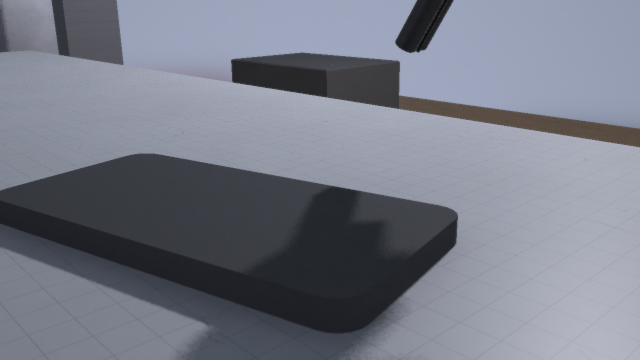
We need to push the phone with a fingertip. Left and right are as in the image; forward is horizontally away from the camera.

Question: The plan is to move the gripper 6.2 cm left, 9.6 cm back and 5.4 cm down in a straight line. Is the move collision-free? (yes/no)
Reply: no
